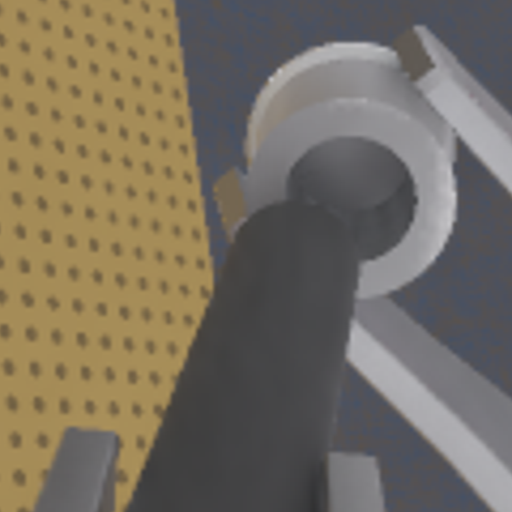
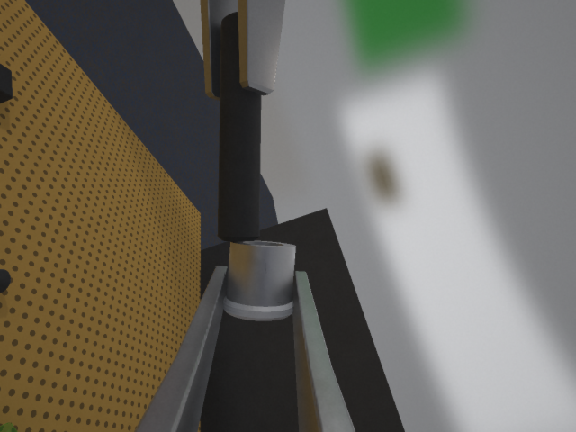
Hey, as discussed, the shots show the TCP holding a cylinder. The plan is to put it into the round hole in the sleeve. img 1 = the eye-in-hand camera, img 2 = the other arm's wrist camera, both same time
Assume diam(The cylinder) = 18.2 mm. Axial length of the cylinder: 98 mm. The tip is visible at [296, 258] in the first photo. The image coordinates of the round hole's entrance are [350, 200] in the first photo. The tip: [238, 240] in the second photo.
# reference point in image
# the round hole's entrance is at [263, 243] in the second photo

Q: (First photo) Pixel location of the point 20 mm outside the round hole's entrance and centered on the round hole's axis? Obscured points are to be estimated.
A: [349, 250]

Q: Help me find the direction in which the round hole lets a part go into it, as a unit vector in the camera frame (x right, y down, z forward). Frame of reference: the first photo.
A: [0.01, -0.30, 0.95]

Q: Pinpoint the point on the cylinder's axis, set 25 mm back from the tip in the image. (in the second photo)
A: [239, 184]

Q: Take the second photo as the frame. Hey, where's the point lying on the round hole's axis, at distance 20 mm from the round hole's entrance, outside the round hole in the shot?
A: [266, 199]

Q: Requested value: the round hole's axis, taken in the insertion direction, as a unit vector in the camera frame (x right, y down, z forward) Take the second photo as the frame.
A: [-0.08, 1.00, -0.01]

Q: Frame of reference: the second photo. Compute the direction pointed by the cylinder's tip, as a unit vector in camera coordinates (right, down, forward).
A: [-0.01, 1.00, -0.03]

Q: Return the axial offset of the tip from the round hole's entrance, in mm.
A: 0.6

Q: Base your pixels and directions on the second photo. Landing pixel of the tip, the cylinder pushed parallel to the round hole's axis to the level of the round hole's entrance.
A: [238, 242]

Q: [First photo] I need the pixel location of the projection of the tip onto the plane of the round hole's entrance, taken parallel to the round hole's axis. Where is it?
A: [296, 256]

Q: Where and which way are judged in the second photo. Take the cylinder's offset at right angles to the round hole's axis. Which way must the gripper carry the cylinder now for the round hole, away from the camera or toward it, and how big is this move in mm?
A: Away from the camera, 1.2 mm.

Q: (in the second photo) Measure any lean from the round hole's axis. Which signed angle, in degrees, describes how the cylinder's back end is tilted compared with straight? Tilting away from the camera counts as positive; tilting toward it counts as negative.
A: +2°

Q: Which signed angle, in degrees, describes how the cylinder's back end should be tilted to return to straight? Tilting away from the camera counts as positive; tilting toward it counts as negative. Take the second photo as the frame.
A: -2°

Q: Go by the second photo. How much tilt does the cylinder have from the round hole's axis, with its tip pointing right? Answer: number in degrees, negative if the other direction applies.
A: 4

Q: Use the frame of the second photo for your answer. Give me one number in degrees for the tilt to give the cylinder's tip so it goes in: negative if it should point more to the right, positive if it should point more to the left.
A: +4°

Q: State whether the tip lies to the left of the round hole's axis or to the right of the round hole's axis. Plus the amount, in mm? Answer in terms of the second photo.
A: 11.0 mm left

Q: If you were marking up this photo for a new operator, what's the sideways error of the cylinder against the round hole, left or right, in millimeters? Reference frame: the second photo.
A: Left, 11.0 mm

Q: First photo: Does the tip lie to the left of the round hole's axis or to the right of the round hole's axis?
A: Left

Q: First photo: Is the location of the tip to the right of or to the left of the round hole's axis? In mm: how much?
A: 7.0 mm left

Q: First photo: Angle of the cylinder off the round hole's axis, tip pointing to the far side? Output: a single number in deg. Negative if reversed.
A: -1
